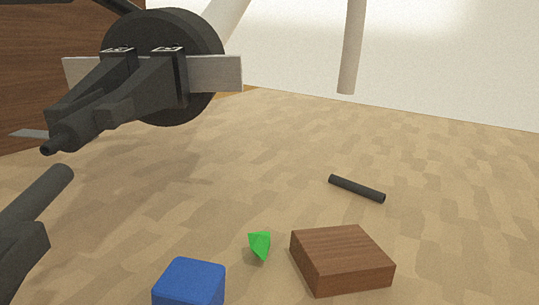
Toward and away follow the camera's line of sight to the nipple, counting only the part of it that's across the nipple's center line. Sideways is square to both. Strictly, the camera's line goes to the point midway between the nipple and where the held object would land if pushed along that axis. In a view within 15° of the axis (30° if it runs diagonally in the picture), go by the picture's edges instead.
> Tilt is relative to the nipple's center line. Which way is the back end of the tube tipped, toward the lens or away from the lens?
Toward the lens

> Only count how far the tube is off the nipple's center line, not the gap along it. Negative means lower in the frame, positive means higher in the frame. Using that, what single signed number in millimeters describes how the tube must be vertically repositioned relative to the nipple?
+9.8 mm

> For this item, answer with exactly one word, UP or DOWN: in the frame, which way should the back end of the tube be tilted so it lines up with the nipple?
UP
